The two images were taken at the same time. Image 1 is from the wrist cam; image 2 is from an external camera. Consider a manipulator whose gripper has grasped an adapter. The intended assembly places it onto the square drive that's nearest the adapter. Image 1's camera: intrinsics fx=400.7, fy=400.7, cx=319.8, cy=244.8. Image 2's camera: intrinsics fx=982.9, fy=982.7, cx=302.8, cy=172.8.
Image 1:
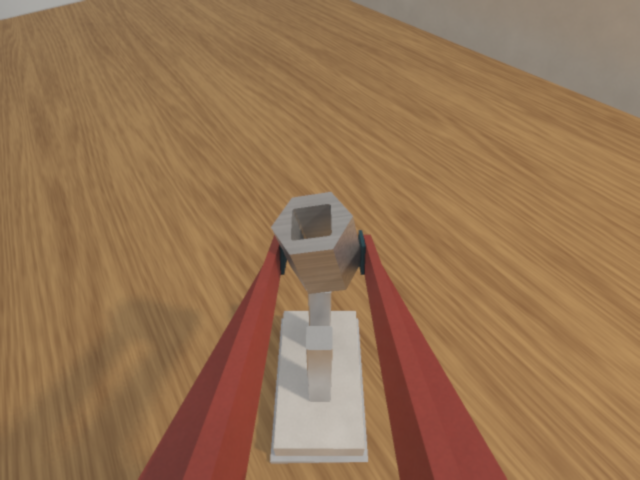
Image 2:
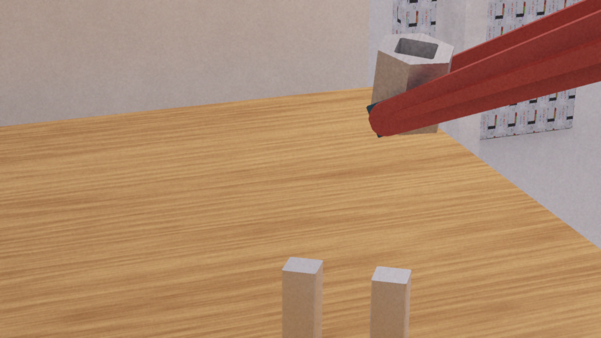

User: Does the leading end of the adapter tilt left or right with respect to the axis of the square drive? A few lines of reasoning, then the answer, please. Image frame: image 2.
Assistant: Leading end at [405, 117]
20 mm back along its center line: [413, 64]
If it were straight, that would be at [408, 60]
The difference has a component of 5.8 px right
At about 3.02 px/mm, that's 5.8 / 3.02 = 1.9 mm
Its back end leans asin(1.9 / 20) = 5° that way, so its leading end points left
=> left
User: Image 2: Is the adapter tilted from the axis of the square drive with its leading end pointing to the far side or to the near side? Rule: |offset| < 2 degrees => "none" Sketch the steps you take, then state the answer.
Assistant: Leading end at [405, 117]
20 mm back along its center line: [413, 64]
If it were straight, that would be at [408, 60]
The difference has a component of 2.7 px to the near side
At about 0.63 px/mm, that's 2.7 / 0.63 = 4.3 mm
Its back end leans asin(4.3 / 20) = 12° that way, so its leading end points to the far side
=> far side
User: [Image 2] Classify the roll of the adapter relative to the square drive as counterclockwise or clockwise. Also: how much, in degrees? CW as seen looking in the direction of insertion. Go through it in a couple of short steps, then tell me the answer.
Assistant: Across its leading end, its midline runs from [372, 111] to [439, 124]
Matched to the square drive, that would run from [372, 111] to [439, 124]
So it's rolled about 0°
=> 0 degrees
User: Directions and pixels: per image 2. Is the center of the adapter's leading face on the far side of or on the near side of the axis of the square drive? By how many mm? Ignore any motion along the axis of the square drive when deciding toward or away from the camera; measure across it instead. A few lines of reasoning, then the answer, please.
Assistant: Image 2: leading end at [405, 117], square drive at [391, 274]
Image 1: leading end at [326, 264], square drive at [319, 337]
Let g be the gap along the axis, d the offset away from image 2's camera, and s the offset to the right in image 2
s ≈ 2.7 mm
In image 2 it looks 53.6 mm out along the axis: 0.91 g + 0.41 d = 53.6
In image 1 it looks 3.1 mm across the axis (right is positive): 0.99 d + 0.12 s = 3.1
Solving: g = 57.6 mm, d = 2.8 mm
=> far side, 2.8 mm
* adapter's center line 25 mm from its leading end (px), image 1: [311, 223]
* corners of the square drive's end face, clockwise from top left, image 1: [306, 326], [332, 326], [332, 349], [305, 349]
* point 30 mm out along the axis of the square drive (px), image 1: [318, 301]
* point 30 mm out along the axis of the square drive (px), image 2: [394, 196]
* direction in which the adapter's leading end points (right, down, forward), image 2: [-0.08, 0.85, 0.52]
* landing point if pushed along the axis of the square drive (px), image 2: [399, 272]
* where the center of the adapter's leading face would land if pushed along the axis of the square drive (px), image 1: [325, 342]
